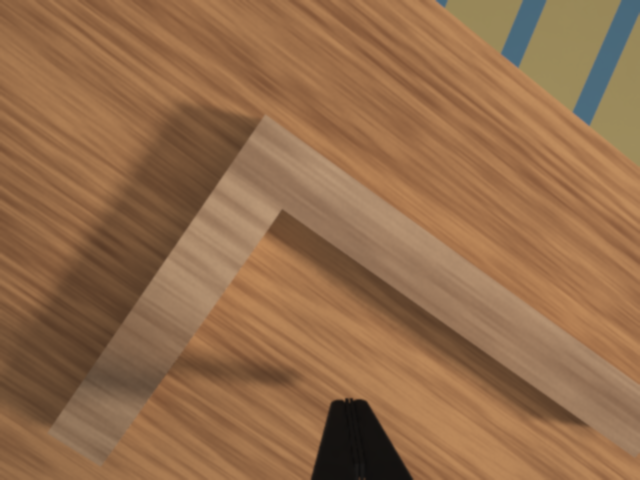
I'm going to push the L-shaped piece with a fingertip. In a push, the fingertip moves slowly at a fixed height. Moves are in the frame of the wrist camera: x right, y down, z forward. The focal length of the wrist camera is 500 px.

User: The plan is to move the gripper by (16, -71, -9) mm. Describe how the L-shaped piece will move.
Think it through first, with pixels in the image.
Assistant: The push goes from (348, 405) to (411, 153).
In the image, it goes mostly up.
The center of mass is at (342, 298). Projected to the push's height, it's at (343, 302).
The push's line passes right of the center of mass.
Pushing up, right of the center of mass, turns it counterclockwise.
Answer: It slides, and turns counterclockwise by about 20° (seen from above).
